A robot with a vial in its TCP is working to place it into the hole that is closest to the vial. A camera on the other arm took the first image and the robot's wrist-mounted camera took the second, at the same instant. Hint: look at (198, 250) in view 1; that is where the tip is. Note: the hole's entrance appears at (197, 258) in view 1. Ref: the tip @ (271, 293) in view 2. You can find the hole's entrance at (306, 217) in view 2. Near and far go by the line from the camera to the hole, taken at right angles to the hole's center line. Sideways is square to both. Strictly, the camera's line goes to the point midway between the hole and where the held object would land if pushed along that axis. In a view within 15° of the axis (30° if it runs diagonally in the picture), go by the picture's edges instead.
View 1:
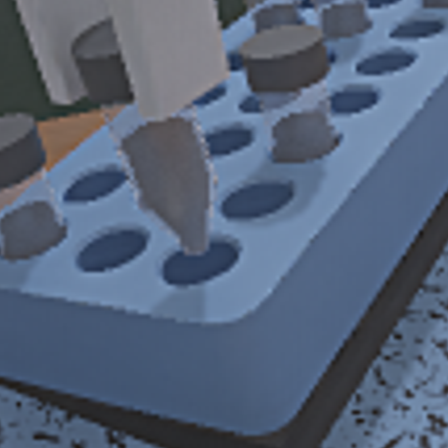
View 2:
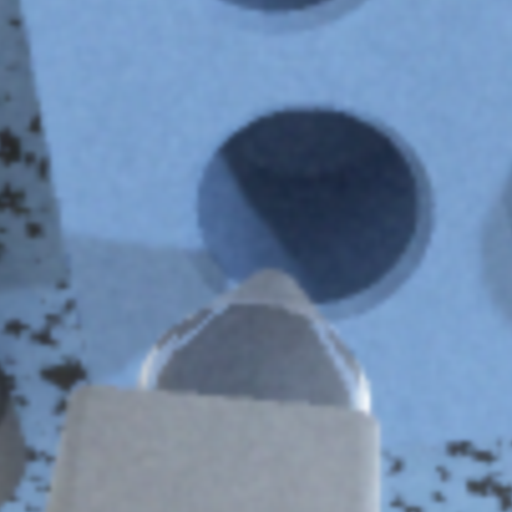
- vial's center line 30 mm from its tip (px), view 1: (162, 150)
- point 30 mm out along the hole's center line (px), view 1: (166, 158)
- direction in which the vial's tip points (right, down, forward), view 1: [0.15, 0.80, 0.58]
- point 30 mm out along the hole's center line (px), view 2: (300, 394)
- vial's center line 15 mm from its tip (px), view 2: (256, 381)
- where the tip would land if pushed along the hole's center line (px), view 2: (273, 262)
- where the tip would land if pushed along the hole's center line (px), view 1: (204, 268)
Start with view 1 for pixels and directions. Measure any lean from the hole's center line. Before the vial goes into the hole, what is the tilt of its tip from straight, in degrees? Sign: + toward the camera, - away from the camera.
-2°
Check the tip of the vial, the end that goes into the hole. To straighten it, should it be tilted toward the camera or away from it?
Toward the camera
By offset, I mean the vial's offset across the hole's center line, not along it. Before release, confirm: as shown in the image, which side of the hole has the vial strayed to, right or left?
Right
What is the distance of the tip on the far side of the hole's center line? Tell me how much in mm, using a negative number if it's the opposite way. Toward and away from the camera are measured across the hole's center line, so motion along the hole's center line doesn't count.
-5.8
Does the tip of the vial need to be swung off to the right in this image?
No.
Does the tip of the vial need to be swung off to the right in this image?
No.
